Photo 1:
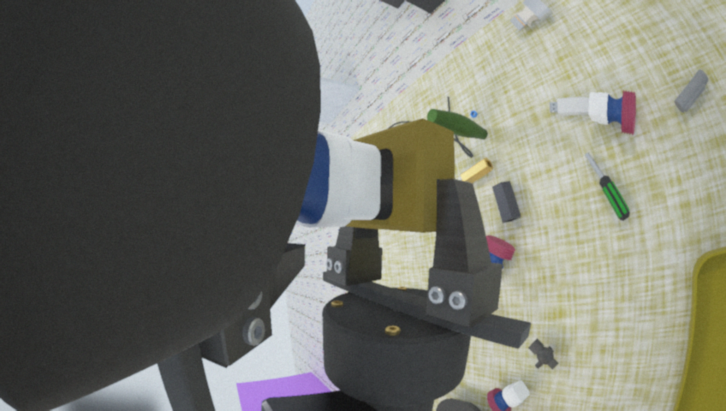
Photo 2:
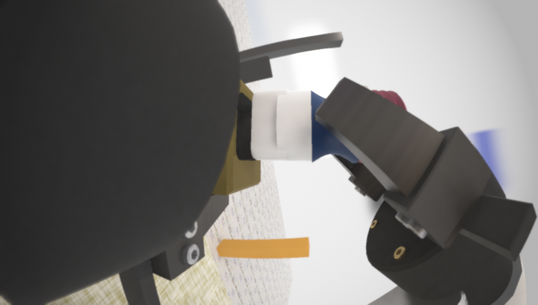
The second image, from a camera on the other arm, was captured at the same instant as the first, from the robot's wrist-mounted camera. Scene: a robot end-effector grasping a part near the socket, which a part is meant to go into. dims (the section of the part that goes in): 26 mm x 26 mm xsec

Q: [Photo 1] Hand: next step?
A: It's lined up and straight, so push it straight in.

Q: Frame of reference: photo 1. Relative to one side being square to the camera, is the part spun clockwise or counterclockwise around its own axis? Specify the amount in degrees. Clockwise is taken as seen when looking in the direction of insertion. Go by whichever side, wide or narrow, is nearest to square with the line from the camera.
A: 8° counterclockwise
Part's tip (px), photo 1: (358, 184)
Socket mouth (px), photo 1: (369, 185)
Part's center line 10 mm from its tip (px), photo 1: (335, 181)
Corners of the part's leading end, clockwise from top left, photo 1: (340, 157), (380, 146), (379, 218), (339, 216)
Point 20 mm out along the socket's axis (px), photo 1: (324, 180)
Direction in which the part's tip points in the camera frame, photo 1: [0.78, 0.03, 0.62]
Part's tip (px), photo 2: (261, 128)
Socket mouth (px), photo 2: (248, 129)
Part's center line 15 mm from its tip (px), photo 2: (297, 128)
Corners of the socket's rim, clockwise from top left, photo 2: (238, 88), (258, 107), (257, 160), (235, 160)
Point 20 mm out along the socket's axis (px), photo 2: (296, 128)
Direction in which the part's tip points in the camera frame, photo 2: [-0.97, 0.00, 0.23]
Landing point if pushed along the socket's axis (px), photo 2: (248, 129)
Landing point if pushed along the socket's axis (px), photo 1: (369, 185)

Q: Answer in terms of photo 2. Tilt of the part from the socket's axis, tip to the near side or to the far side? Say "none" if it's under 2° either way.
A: none
